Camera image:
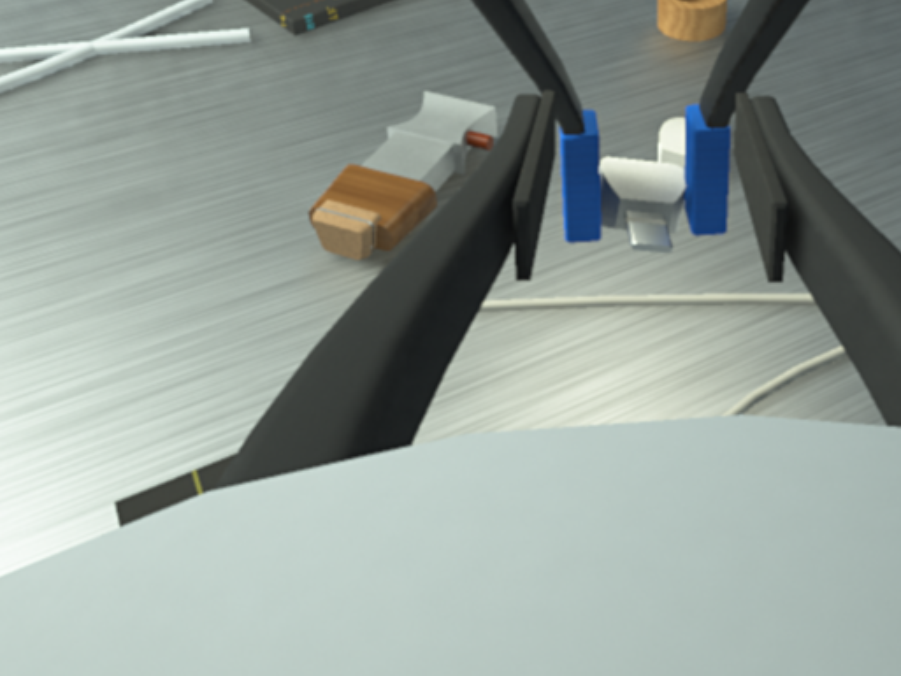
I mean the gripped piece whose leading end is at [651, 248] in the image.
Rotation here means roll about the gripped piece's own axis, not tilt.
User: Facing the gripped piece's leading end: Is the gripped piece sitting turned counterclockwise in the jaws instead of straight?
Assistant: no
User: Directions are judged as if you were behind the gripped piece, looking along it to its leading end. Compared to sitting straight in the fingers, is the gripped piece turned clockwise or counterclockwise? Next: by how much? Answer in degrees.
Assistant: counterclockwise, 10°
